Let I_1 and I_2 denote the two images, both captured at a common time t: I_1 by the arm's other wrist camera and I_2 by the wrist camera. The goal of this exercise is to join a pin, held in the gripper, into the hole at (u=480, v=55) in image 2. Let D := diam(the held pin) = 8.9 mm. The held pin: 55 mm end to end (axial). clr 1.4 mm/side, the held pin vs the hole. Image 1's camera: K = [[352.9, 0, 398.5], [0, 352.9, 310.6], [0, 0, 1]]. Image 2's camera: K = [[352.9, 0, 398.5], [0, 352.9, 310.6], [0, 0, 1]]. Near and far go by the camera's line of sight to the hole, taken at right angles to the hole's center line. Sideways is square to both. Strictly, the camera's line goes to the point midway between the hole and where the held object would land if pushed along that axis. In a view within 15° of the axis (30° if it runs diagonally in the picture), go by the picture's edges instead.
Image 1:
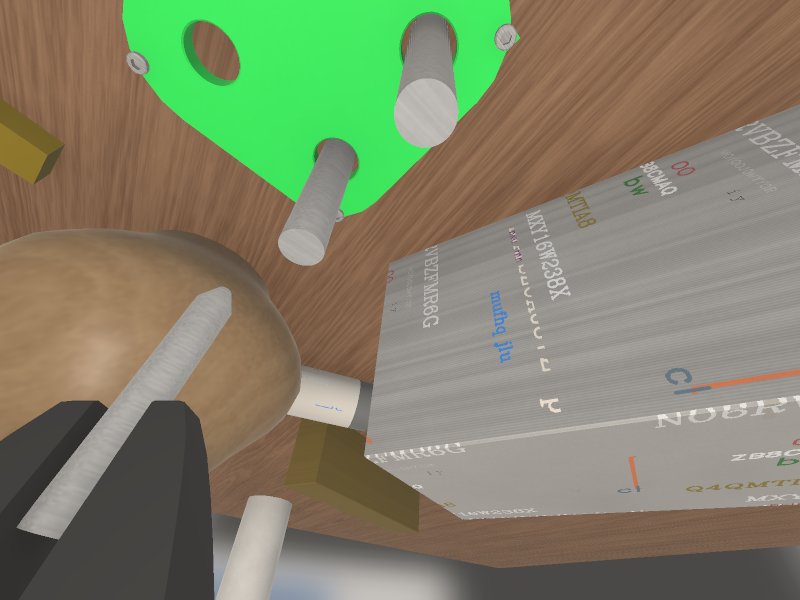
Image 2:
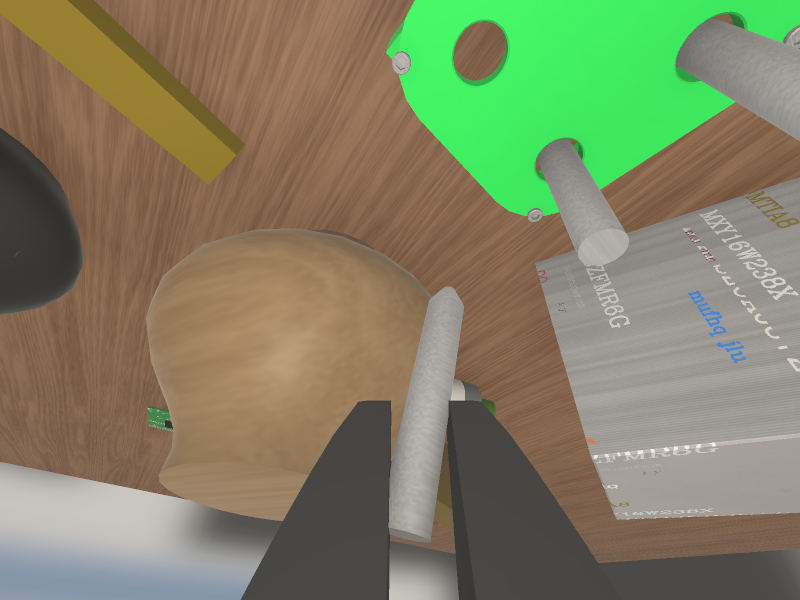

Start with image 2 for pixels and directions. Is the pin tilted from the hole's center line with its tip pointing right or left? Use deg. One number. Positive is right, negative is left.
9
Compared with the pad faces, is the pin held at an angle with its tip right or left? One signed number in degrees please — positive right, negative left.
13
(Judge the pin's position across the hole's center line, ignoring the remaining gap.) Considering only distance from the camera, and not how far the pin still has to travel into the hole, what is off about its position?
It is too far from the camera
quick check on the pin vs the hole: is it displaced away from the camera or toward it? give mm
away from the camera, 43.1 mm
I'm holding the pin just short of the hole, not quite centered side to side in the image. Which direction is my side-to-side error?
Leftward.
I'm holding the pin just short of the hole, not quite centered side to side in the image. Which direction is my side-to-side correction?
Rightward.
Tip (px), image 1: [225, 290]
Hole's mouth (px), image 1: [211, 55]
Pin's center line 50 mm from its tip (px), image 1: [74, 498]
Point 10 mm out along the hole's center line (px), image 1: [190, 68]
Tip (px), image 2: [448, 290]
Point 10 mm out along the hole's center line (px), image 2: [484, 68]
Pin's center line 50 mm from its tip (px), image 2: [410, 498]
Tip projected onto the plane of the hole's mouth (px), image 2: [446, 229]
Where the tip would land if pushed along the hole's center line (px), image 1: [259, 229]
